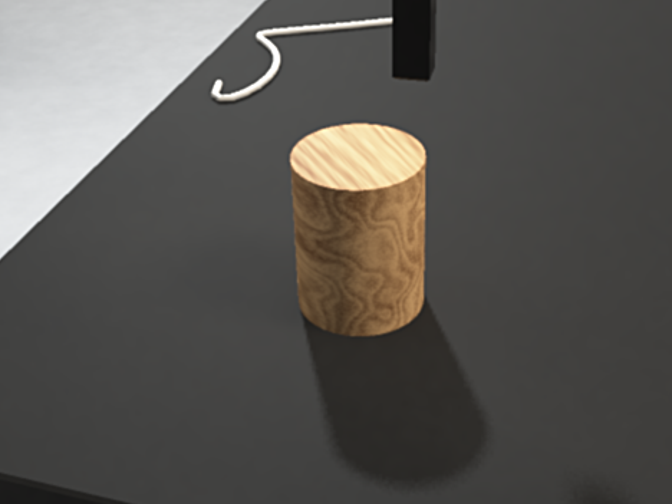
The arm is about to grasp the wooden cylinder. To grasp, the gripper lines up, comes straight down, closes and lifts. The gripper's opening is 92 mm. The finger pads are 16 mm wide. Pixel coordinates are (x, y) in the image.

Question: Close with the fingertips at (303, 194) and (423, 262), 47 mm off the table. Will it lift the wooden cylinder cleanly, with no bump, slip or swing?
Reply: Yes
